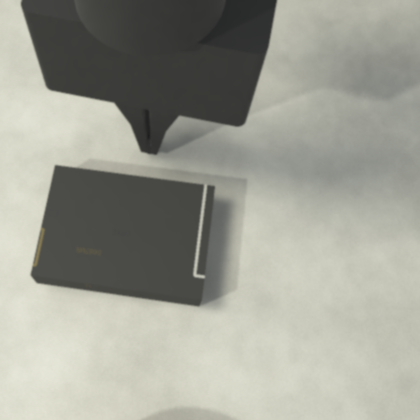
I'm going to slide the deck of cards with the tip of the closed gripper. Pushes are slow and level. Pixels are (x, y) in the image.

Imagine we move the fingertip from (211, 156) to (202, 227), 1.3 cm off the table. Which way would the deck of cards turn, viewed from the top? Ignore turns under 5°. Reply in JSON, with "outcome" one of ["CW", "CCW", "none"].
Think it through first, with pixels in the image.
In the image, it goes mostly down.
The center of mass is at (125, 234).
The push's line passes right of the center of mass.
Pushing down, right of the center of mass, turns it clockwise.
Answer: {"outcome": "CW"}
